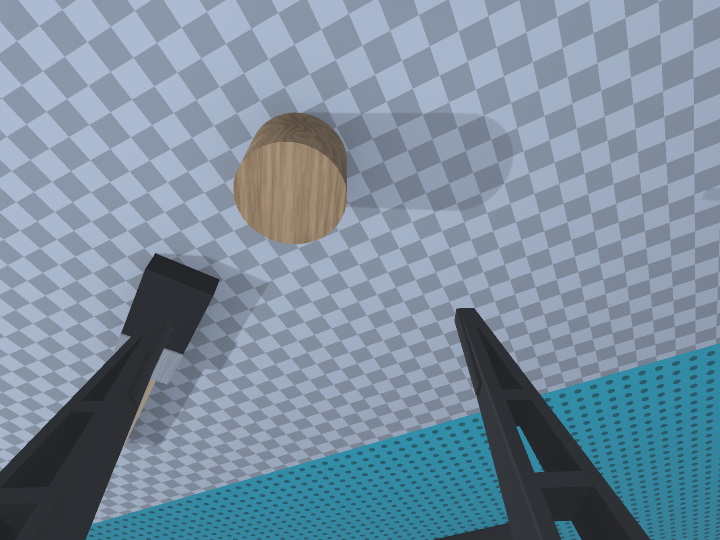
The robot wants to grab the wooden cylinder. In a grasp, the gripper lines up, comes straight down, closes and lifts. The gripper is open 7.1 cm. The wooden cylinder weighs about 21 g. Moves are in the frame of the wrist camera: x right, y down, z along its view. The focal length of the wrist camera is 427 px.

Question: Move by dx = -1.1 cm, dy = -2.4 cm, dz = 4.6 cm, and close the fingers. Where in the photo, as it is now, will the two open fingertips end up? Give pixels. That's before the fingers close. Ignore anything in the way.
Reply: (197, 240) and (396, 235)

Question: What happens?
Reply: The fingers miss it, and close on air.
